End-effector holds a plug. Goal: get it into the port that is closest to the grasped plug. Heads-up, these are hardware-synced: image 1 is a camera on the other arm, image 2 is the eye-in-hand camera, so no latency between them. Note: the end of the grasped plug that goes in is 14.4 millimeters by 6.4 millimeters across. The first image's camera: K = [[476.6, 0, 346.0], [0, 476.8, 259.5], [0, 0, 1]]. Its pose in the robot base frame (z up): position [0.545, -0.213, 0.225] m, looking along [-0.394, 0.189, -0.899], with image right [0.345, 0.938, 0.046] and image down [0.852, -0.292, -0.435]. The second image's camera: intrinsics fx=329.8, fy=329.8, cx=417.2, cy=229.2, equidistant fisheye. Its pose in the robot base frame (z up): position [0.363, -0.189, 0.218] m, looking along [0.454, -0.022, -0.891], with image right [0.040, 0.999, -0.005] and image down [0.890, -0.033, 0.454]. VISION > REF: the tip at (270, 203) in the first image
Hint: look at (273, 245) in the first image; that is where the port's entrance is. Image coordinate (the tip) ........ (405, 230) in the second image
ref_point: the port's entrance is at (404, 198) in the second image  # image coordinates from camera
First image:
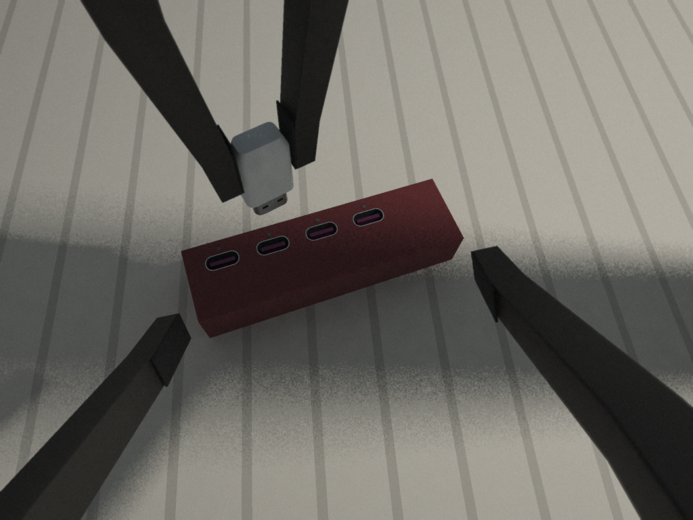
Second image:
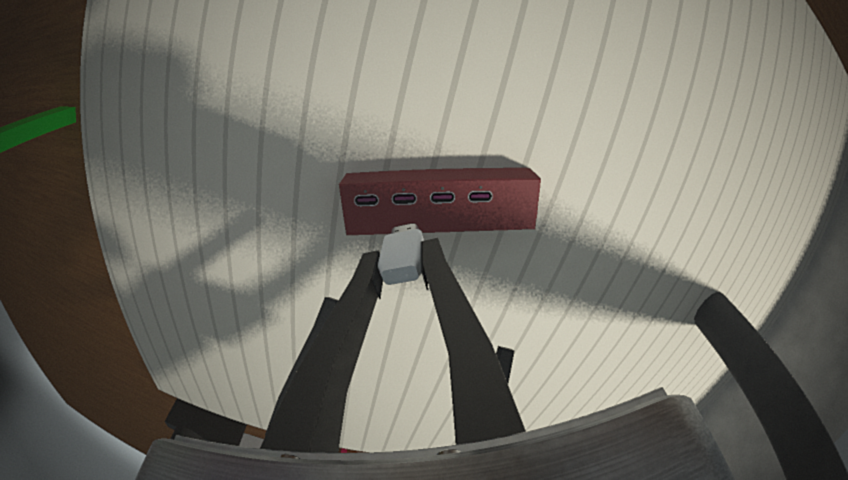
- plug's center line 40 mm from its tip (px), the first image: (256, 138)
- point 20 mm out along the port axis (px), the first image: (268, 224)
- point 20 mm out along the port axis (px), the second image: (402, 211)
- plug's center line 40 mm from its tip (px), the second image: (399, 275)
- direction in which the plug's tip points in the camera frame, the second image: [0.02, -0.47, 0.88]
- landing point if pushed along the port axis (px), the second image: (407, 202)
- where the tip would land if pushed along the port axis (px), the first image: (278, 248)
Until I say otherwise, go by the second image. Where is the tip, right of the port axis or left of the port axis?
right
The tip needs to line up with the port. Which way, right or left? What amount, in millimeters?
left, 2 mm
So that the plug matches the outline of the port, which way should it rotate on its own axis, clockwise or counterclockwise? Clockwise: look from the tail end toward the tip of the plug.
clockwise
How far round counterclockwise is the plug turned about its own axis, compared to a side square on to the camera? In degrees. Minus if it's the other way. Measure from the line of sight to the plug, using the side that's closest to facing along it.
20
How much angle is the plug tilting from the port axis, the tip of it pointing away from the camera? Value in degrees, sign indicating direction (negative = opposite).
-1
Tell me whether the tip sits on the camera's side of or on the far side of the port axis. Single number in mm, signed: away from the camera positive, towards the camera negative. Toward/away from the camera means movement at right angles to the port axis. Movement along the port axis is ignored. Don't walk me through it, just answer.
2
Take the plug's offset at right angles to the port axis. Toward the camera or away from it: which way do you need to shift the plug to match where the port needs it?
Toward
